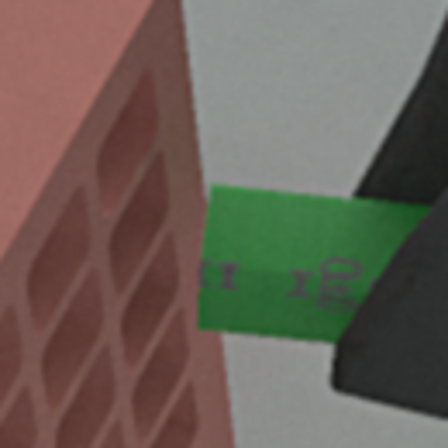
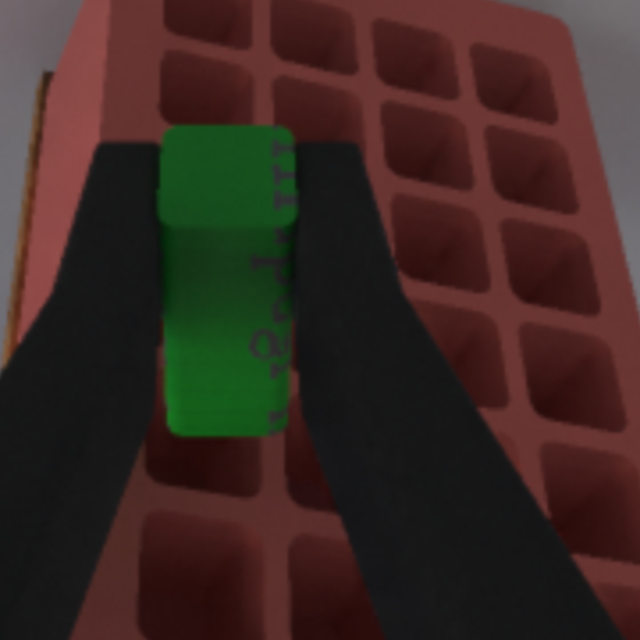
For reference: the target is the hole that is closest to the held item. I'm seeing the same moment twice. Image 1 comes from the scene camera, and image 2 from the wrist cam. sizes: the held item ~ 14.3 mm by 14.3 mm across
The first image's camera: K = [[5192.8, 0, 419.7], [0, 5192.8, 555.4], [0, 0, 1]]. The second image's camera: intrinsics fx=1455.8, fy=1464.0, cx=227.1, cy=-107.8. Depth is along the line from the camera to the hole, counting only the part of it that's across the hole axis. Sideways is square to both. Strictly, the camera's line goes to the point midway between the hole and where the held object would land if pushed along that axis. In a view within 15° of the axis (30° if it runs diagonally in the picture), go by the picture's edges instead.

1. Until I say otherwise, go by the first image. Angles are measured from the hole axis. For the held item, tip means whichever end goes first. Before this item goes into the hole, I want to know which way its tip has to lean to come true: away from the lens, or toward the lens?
Away from the lens
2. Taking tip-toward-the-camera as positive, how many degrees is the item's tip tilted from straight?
13.4 degrees
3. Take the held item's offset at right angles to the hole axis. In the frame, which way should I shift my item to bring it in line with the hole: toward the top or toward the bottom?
top
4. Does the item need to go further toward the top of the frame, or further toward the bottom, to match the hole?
Further toward the top
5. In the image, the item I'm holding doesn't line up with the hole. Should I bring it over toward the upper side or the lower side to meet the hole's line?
upper
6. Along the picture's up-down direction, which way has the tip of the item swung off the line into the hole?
Downward
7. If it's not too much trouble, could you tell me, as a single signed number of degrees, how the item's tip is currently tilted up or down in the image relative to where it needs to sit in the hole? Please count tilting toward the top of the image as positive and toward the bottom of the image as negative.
-14.7°
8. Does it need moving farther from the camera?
No.
